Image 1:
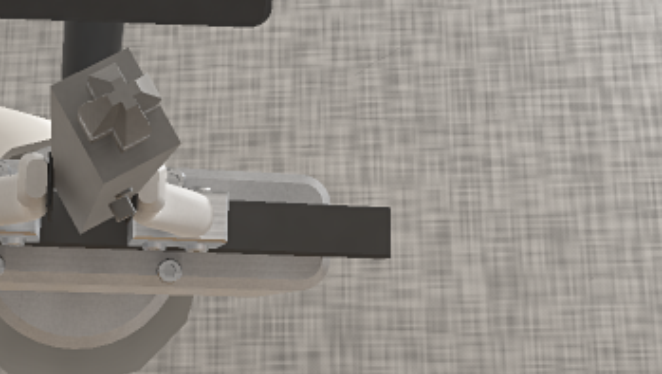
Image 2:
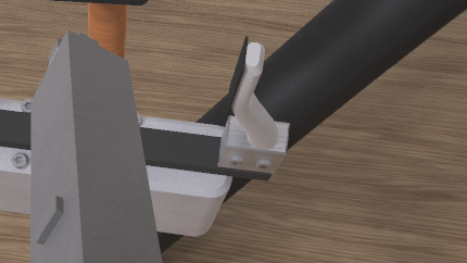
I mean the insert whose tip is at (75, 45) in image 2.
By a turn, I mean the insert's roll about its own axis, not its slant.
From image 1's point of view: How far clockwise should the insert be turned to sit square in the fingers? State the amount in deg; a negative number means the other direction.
31
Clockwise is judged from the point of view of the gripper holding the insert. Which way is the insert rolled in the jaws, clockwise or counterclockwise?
clockwise
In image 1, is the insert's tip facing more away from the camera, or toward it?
toward
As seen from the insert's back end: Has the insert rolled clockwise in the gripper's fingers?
yes
